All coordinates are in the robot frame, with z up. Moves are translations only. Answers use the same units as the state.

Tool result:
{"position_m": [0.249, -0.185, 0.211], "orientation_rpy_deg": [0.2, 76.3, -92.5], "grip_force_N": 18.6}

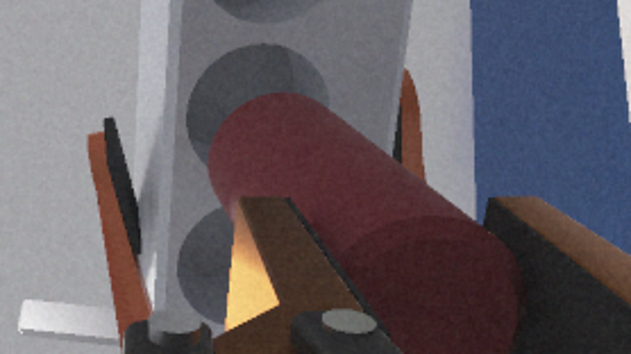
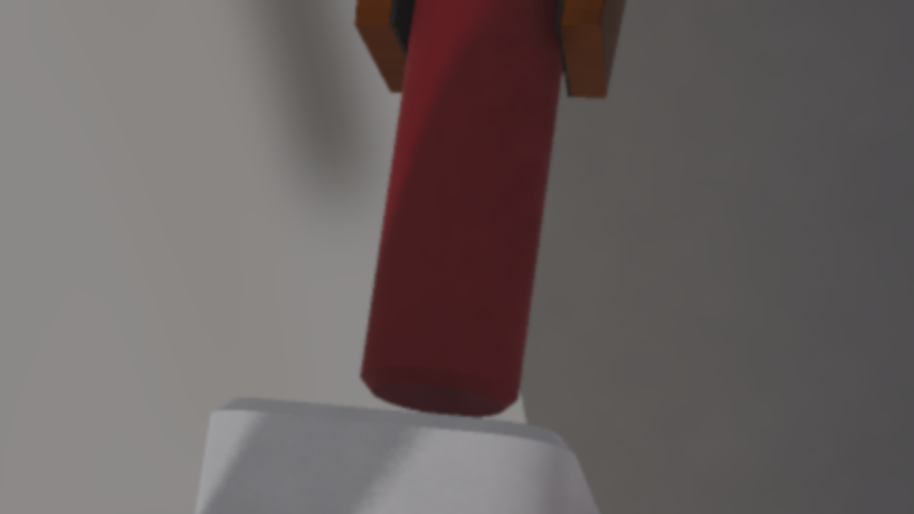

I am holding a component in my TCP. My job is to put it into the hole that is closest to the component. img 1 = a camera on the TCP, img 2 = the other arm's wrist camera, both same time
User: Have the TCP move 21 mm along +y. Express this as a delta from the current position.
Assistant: [0.000, 0.021, 0.000]
